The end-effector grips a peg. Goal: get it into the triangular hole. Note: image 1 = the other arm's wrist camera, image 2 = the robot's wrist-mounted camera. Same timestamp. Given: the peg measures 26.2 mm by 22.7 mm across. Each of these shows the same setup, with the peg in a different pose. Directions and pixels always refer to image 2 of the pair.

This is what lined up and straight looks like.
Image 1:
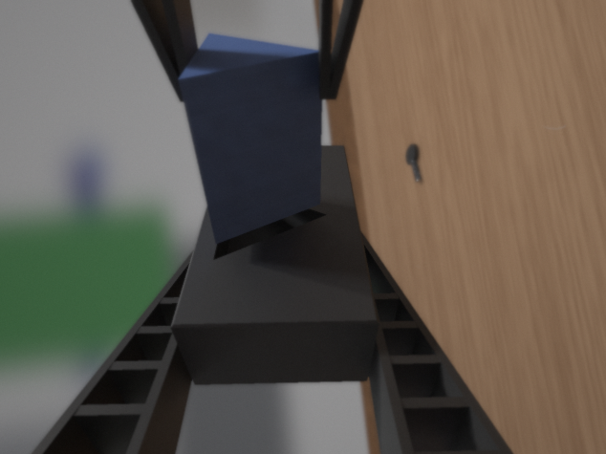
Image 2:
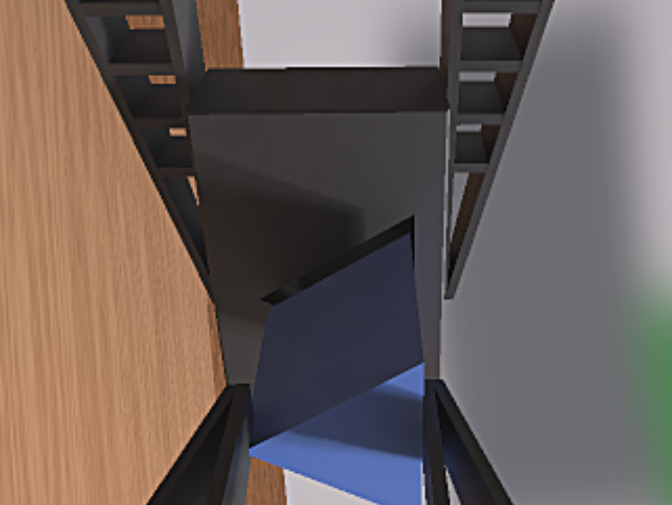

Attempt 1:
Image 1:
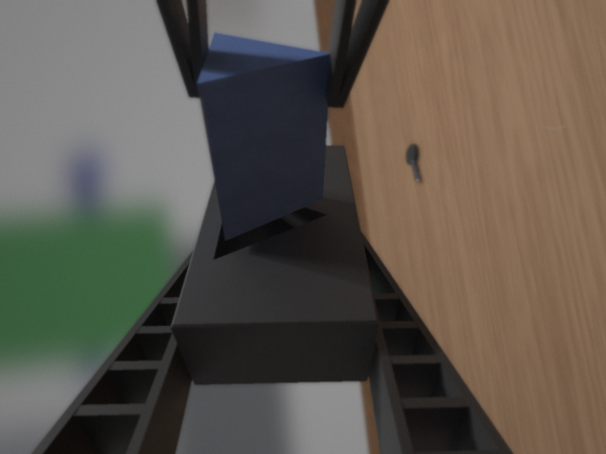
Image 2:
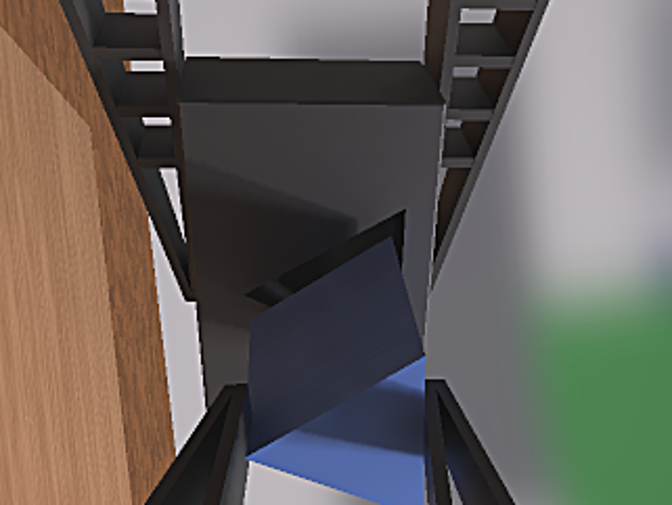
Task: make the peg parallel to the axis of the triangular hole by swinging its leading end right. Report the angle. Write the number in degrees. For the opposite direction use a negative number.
-1

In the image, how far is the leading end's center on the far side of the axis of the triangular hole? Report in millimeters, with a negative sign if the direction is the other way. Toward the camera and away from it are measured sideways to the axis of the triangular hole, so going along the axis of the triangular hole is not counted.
+2.2

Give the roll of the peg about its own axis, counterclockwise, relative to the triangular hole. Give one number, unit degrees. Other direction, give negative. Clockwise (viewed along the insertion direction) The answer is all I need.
+3

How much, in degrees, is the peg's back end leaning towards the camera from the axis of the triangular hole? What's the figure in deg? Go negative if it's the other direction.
+2
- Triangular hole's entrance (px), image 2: (349, 292)

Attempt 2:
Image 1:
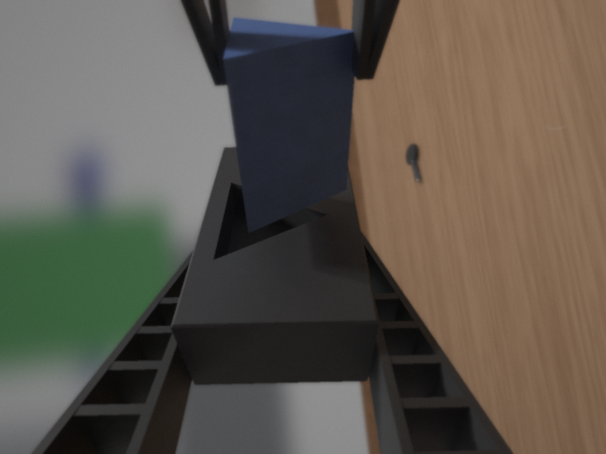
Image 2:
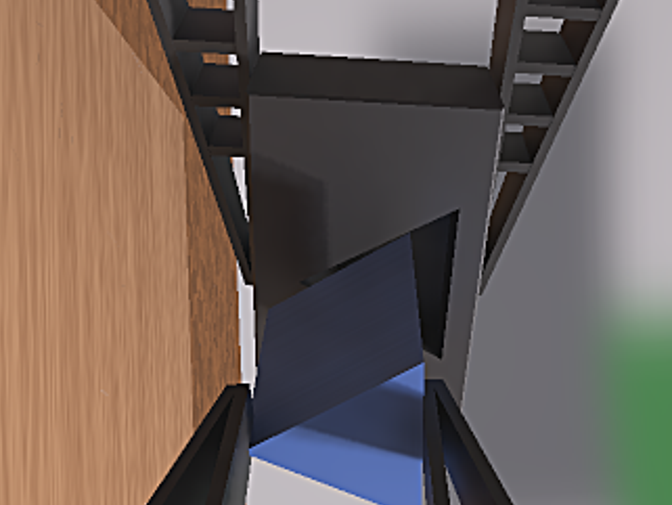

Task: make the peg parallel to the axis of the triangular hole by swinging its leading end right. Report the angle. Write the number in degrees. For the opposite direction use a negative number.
0

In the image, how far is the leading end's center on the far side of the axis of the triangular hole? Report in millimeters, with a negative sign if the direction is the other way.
+0.1

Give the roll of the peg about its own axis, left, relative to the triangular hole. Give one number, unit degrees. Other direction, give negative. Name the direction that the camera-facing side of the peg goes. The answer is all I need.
+4

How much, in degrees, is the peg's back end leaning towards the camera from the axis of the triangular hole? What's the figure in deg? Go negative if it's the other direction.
0
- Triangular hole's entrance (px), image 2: (400, 286)
